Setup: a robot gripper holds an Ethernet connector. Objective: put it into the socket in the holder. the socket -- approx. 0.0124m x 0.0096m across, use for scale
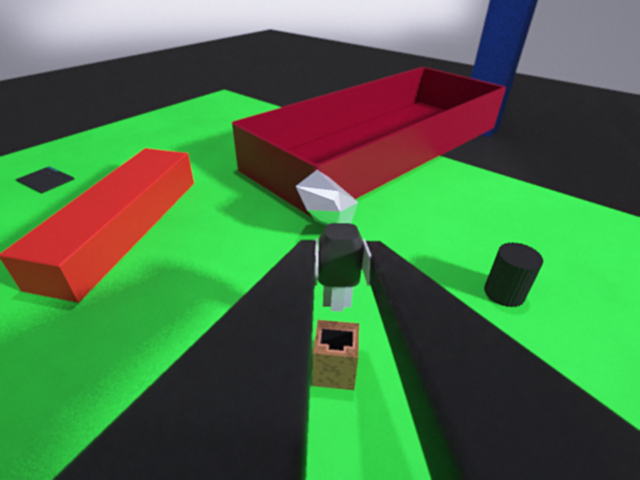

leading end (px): [336, 301]
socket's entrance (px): [337, 337]
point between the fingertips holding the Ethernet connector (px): [339, 252]
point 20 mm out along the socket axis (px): [339, 301]
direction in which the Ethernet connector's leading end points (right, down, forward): [-0.03, 0.78, 0.62]
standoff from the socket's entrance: 1.3 mm
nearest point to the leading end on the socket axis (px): [337, 335]
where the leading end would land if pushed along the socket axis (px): [336, 303]
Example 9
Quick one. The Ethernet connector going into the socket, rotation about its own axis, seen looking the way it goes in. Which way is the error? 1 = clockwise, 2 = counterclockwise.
2
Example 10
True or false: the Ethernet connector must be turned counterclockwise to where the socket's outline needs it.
False
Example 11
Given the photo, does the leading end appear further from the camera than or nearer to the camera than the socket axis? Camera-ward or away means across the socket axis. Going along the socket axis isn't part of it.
further
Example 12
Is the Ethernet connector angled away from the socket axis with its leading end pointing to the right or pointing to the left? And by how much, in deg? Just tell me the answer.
left, 1 degree
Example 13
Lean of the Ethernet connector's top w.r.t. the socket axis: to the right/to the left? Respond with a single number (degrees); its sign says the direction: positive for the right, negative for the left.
1
